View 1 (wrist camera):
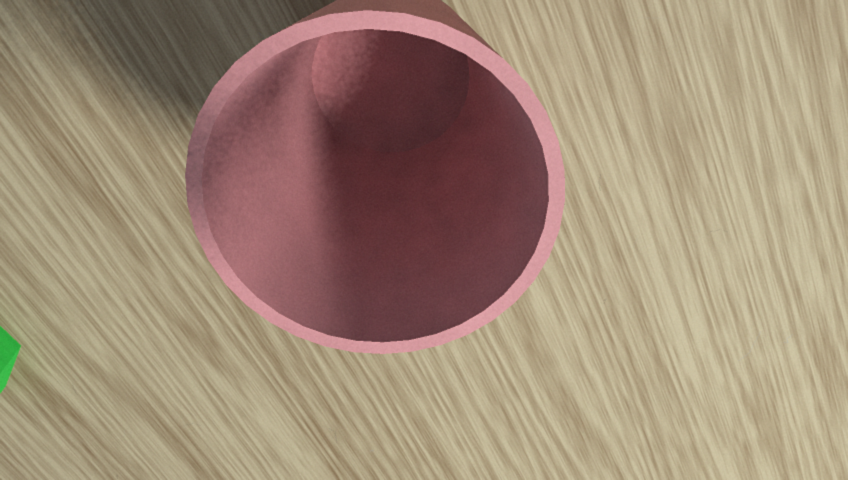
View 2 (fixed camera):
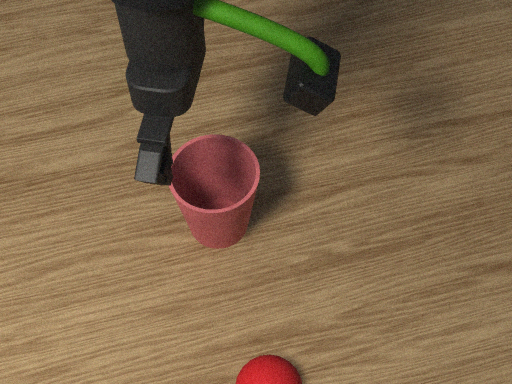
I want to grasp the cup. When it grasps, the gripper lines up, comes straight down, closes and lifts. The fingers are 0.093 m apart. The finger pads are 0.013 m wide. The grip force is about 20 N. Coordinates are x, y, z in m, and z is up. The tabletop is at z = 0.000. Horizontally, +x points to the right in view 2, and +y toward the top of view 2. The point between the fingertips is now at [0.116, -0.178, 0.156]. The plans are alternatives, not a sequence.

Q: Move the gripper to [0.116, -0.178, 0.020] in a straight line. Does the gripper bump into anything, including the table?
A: Yes

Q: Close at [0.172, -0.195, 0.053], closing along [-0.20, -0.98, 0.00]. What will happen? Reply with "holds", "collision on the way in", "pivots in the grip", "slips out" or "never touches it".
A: slips out

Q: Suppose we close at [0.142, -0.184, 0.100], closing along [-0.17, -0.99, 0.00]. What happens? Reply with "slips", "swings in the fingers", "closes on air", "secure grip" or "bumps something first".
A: closes on air
